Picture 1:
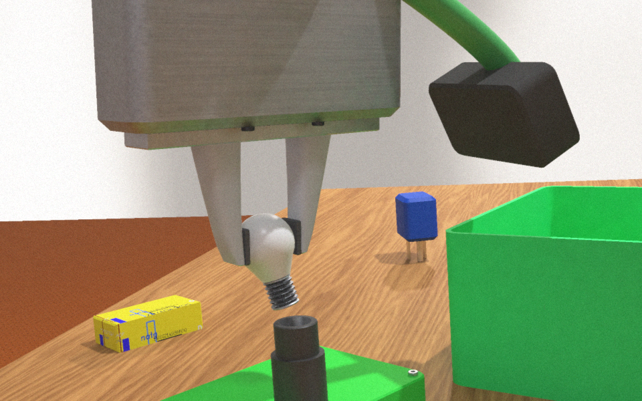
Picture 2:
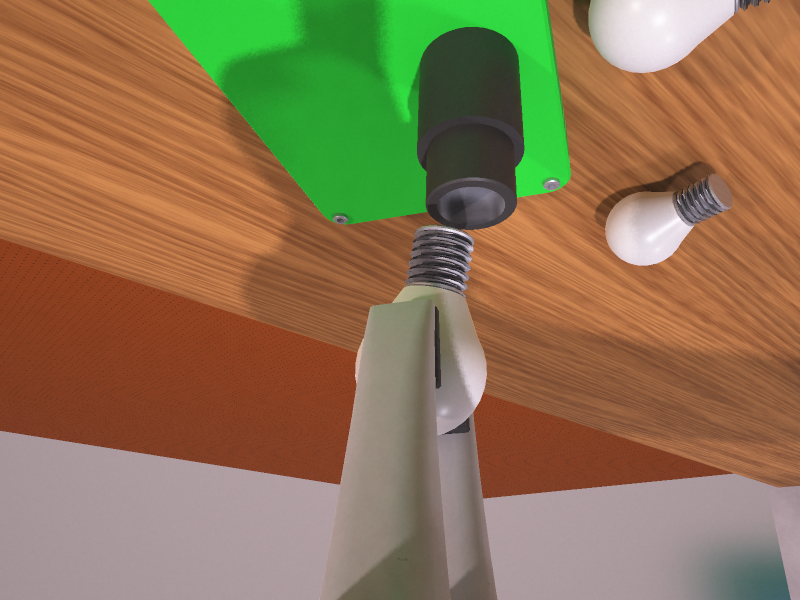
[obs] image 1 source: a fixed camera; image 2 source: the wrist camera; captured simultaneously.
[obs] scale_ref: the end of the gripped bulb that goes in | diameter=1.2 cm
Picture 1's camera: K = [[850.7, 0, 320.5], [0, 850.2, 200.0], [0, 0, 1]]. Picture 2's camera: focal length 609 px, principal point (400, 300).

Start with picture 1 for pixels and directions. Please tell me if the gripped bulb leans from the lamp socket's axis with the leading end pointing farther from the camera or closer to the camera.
closer
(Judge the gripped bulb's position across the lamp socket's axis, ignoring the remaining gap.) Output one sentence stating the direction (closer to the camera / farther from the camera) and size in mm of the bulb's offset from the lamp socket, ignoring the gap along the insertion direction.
The bulb is 4.0 mm farther from the camera.
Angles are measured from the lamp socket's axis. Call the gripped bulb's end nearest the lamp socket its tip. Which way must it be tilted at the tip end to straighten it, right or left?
left
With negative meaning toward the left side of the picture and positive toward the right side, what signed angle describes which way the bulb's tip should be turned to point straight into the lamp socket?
-14.3°
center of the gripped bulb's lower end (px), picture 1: (285, 305)
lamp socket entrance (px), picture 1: (295, 321)
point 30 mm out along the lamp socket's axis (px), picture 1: (289, 247)
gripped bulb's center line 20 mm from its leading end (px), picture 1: (269, 258)
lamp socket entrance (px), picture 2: (471, 206)
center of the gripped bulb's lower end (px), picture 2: (444, 235)
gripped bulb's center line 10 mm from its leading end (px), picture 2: (436, 285)
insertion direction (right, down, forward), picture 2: [0.04, -0.90, 0.43]
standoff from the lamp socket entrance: 5.8 mm
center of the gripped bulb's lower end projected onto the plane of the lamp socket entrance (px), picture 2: (445, 210)
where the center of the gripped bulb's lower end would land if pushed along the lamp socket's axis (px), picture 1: (287, 319)
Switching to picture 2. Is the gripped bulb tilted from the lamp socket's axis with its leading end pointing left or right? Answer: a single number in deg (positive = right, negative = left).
+9.6
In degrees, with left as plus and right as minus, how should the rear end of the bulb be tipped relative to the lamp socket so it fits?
-9.6°
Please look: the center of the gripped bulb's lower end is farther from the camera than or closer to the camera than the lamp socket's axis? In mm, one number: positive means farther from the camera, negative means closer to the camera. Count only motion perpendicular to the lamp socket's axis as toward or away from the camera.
+1.0
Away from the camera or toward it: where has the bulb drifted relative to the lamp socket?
Away from it
